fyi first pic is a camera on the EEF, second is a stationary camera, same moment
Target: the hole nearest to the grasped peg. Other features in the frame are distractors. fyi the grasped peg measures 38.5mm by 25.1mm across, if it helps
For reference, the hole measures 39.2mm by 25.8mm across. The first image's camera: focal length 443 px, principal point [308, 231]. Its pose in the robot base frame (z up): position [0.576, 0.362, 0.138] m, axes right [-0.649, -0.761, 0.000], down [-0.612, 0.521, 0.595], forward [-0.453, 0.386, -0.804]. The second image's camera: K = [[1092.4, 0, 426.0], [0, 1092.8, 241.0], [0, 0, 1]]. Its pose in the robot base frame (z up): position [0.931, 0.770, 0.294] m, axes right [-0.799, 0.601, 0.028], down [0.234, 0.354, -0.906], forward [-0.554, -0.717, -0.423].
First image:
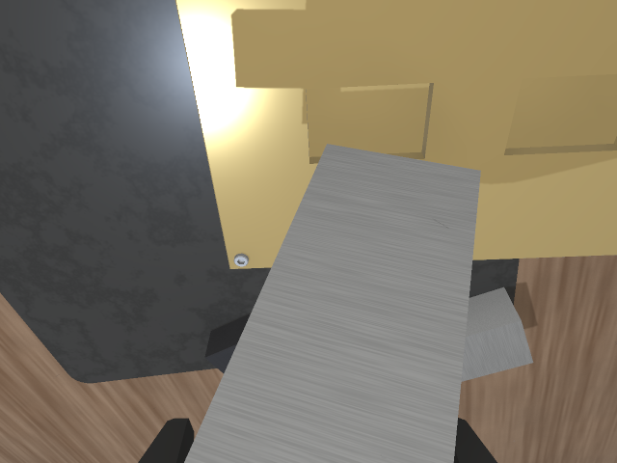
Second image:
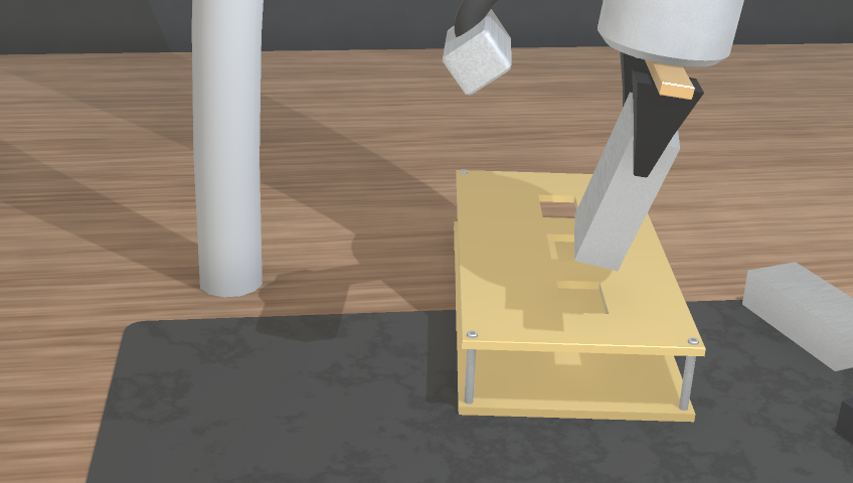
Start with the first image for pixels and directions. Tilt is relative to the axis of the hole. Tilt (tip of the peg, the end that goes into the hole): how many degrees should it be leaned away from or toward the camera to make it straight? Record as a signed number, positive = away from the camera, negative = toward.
7°
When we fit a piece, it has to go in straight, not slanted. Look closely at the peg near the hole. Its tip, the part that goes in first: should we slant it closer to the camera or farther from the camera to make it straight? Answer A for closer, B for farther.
B
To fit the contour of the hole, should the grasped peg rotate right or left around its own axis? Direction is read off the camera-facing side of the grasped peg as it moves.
left
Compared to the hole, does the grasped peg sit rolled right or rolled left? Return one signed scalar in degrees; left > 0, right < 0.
-3
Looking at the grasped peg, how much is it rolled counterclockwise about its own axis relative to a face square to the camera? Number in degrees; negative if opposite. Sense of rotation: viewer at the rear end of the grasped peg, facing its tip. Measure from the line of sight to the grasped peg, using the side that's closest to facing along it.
4
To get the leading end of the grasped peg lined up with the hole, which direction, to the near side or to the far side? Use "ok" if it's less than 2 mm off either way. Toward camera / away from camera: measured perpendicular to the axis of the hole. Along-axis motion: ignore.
near side
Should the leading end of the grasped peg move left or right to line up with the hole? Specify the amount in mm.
left, 2.2 mm
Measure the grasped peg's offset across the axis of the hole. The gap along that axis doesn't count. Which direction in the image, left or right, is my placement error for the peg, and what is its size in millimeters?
Right, 2.2 mm
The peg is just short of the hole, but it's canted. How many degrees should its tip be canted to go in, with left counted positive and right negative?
+21°
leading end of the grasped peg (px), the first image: [395, 192]
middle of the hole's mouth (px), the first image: [368, 125]
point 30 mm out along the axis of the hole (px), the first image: [380, 170]
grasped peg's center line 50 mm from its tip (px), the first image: [350, 360]
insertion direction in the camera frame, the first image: [0.00, -0.59, 0.80]
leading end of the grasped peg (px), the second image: [595, 242]
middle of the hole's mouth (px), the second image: [581, 296]
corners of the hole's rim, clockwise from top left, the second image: [556, 280], [599, 281], [608, 313], [562, 312]
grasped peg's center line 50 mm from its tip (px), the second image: [627, 176]
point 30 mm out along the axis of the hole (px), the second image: [586, 249]
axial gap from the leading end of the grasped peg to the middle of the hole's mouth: 32.6 mm
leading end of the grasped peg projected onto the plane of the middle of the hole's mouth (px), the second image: [590, 293]
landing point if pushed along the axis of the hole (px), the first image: [379, 140]
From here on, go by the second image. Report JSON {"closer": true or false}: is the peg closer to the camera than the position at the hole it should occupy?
{"closer": false}
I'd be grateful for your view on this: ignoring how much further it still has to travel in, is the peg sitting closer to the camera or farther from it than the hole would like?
farther
